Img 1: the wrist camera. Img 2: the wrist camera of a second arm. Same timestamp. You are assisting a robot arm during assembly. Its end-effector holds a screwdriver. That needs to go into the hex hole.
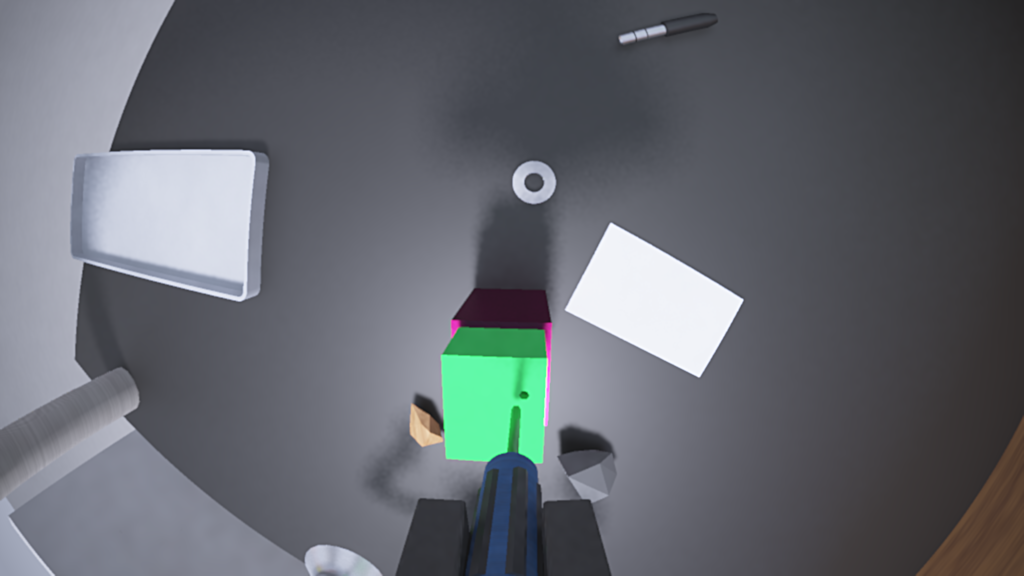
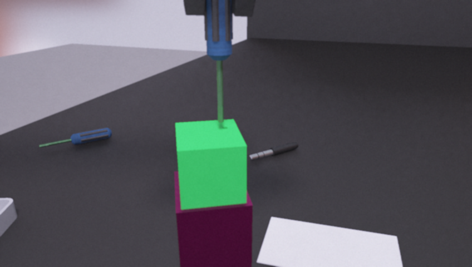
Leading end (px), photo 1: (516, 409)
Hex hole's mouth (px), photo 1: (524, 395)
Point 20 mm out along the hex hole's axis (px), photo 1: (523, 424)
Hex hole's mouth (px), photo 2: (224, 127)
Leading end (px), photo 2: (221, 121)
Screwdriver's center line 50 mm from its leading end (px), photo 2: (218, 29)
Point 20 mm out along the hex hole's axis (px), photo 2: (224, 94)
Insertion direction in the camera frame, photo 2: [0.01, 0.93, 0.37]
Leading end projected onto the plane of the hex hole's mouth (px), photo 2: (221, 130)
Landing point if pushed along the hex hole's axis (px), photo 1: (516, 402)
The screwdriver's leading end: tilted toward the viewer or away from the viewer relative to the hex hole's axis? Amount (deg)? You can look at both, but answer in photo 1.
Away, 1 degree
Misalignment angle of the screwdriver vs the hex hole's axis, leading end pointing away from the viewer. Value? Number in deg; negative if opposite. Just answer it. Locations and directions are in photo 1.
+1
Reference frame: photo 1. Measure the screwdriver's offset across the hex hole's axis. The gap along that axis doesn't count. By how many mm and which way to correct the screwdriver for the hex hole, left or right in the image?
2.4 mm right
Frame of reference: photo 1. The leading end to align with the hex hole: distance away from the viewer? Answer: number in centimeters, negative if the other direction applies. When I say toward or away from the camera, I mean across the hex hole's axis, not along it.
-0.29
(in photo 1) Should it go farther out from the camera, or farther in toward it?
Farther in toward the camera, 2.9 mm.
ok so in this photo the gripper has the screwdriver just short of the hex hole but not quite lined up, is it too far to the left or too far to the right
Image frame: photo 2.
too far to the left
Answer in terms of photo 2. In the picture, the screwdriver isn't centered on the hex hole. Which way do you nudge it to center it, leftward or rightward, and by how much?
Rightward, 2.1 mm
